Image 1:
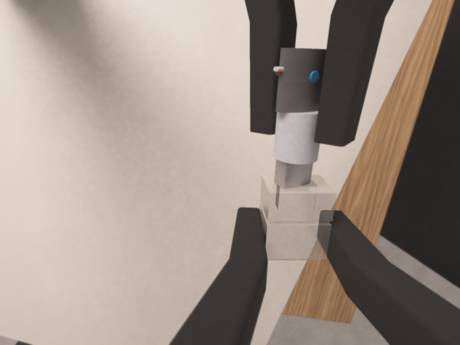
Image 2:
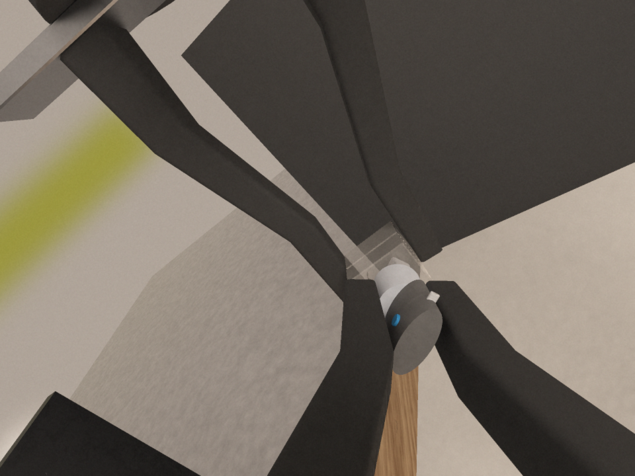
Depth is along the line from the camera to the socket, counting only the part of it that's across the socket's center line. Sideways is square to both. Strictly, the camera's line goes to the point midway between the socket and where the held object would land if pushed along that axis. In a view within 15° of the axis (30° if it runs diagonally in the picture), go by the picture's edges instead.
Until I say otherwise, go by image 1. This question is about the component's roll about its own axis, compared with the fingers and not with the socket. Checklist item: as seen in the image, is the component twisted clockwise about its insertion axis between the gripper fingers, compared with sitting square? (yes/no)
Yes
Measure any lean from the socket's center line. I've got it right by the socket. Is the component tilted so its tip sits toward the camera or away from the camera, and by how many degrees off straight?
Tip away from the camera, 2.6°
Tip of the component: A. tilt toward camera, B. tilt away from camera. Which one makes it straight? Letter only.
A
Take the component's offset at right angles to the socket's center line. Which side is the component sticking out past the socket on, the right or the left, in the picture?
left
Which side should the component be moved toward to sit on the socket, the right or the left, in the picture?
right
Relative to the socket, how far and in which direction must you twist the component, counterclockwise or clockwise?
Twist it 25.3° clockwise.
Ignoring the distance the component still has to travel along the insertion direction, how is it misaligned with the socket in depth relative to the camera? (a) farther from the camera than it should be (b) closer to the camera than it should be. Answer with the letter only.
b
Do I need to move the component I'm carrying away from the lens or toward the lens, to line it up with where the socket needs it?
I need to move it away from the lens.
